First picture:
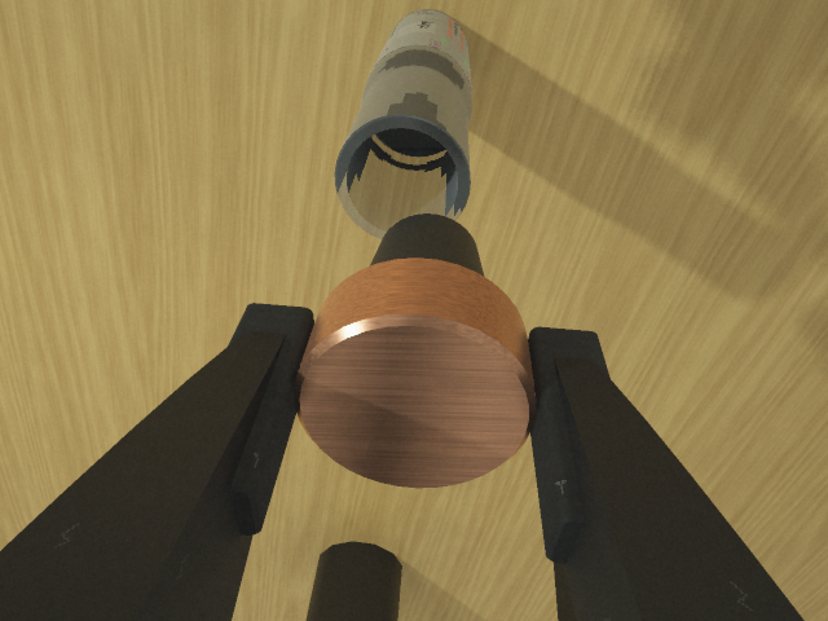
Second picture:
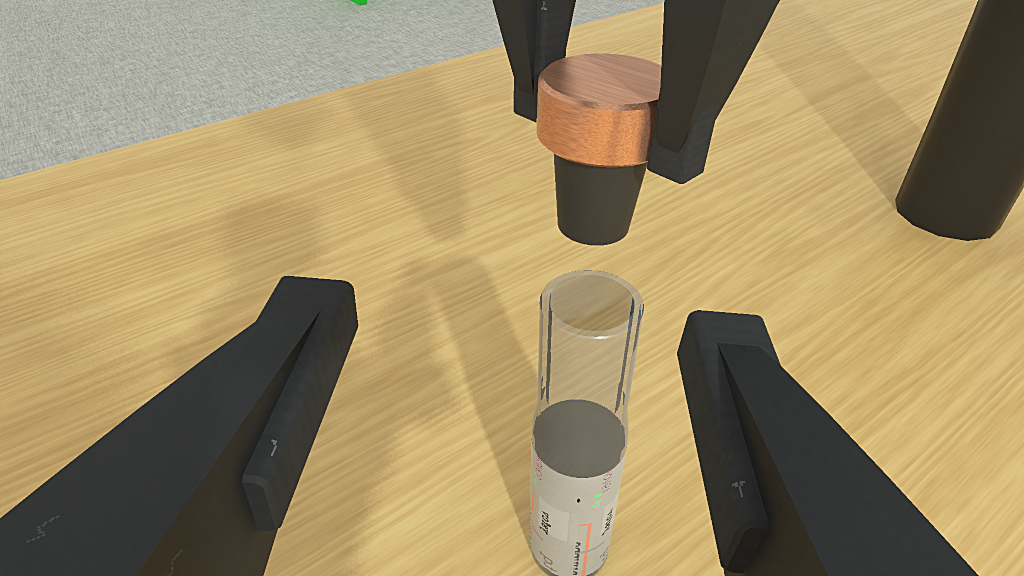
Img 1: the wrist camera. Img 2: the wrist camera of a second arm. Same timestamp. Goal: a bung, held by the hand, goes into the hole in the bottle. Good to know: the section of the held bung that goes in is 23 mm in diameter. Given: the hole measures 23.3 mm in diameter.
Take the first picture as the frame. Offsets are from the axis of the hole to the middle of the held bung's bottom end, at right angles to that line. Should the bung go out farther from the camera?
No
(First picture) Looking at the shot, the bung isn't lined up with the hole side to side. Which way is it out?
Right
